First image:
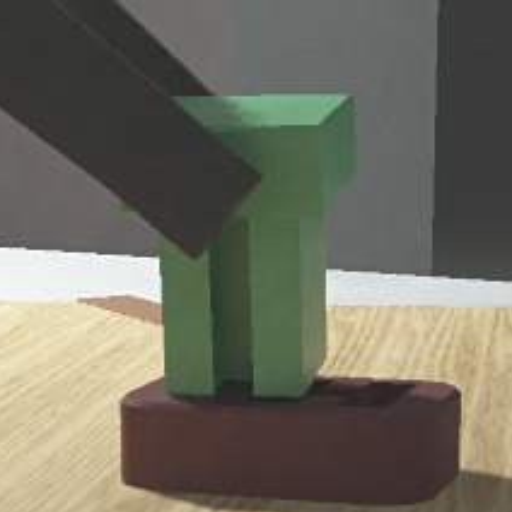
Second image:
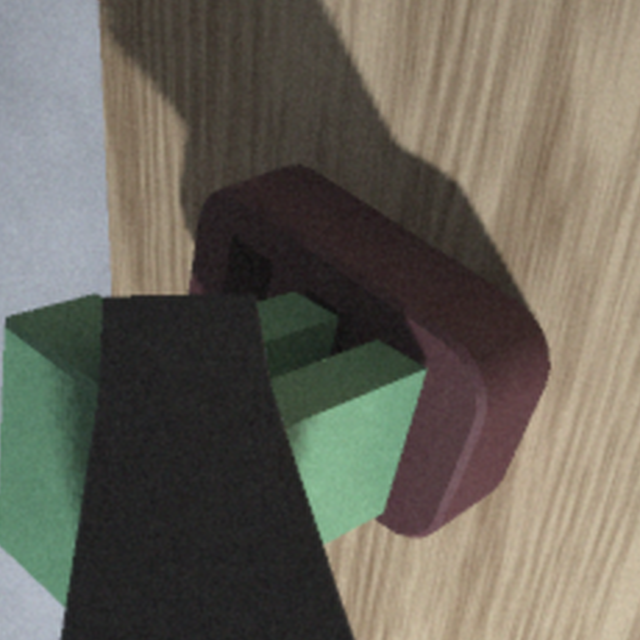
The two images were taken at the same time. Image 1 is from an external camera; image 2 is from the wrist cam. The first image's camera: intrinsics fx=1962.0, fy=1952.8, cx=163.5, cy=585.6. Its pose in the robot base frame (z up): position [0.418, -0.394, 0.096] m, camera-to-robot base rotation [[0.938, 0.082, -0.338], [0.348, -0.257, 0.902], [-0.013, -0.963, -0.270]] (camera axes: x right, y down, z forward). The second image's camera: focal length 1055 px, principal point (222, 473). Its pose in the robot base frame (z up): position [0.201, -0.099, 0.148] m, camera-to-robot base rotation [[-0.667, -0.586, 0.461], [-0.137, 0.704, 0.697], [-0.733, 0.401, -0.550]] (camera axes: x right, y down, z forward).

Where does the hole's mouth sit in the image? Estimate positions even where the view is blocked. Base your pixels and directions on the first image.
(334, 392)
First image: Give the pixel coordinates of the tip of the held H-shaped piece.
(248, 380)
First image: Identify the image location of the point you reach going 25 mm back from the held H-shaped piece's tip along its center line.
(244, 270)
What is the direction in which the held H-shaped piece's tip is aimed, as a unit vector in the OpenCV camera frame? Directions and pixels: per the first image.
[0.05, 0.92, 0.38]
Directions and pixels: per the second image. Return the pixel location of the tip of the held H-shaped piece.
(343, 401)
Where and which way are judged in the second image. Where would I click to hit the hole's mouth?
(274, 342)
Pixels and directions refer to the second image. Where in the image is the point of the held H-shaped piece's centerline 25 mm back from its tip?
(246, 441)
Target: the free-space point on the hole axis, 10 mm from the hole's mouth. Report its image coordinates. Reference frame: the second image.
(237, 360)
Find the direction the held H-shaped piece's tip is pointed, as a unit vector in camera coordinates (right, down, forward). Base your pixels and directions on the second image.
[0.72, -0.31, 0.63]
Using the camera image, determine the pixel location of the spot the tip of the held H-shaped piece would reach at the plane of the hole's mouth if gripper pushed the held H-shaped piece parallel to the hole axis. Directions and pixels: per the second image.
(350, 397)
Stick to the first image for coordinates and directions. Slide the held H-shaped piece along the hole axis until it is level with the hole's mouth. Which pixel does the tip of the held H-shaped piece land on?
(248, 388)
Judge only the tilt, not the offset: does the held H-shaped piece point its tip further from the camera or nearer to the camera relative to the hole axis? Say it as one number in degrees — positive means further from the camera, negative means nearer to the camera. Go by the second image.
5
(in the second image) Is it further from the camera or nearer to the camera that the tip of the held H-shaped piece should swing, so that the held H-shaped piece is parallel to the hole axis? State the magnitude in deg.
5 degrees nearer
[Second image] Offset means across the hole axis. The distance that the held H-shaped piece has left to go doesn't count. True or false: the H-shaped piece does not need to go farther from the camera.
False
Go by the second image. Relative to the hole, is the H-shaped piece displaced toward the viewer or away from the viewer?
Toward the viewer
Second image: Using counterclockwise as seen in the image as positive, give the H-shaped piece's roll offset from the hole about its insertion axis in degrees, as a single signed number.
6
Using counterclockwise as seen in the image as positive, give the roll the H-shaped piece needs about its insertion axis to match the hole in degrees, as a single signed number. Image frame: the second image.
-6
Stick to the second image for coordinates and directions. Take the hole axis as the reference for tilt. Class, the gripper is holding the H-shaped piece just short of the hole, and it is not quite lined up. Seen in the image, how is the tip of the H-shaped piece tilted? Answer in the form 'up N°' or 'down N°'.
down 4°
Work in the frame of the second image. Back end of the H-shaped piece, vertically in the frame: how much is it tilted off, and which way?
4°, up
